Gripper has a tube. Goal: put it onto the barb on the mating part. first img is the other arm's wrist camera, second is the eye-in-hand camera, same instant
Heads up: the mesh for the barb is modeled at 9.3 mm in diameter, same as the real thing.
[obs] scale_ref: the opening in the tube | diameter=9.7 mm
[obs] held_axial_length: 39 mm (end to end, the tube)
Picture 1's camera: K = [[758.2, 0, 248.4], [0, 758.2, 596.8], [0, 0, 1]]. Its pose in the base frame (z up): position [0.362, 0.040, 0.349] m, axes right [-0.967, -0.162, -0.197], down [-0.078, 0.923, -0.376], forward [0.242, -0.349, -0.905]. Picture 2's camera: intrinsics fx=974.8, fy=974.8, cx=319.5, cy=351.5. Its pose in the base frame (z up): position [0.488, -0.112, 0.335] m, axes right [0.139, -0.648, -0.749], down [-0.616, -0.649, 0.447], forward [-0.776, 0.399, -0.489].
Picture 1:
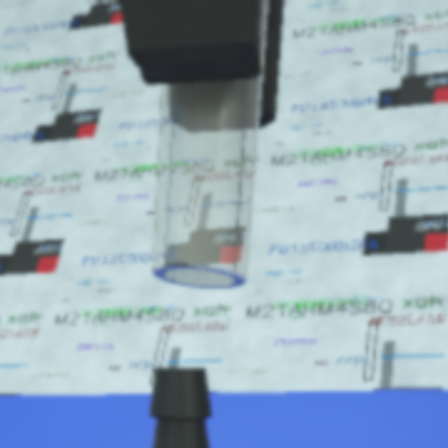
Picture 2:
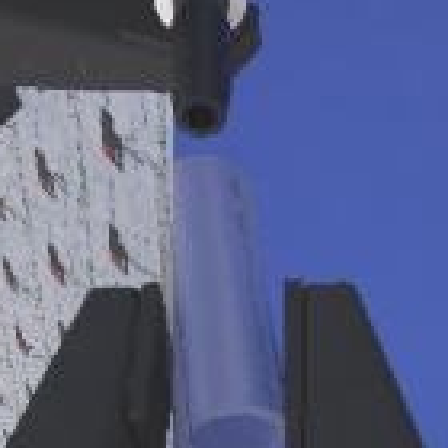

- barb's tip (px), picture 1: (180, 367)
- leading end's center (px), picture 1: (199, 278)
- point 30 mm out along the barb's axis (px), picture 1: (178, 127)
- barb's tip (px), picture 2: (200, 117)
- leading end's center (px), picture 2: (201, 189)
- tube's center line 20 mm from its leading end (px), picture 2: (216, 305)
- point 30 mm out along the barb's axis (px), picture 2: (200, 275)
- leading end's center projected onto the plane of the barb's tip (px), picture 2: (201, 133)
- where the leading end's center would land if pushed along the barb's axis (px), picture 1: (199, 367)
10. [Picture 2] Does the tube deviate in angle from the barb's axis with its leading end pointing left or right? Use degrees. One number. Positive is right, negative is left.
-5
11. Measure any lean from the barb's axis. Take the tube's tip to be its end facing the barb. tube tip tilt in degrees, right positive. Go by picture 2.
-5
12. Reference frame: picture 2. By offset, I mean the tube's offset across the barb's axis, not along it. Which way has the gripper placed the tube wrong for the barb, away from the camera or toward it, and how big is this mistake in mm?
Away from the camera, 2.8 mm.
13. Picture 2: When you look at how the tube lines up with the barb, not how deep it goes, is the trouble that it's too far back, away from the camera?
Yes
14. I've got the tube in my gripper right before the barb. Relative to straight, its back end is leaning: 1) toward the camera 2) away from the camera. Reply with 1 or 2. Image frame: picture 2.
2
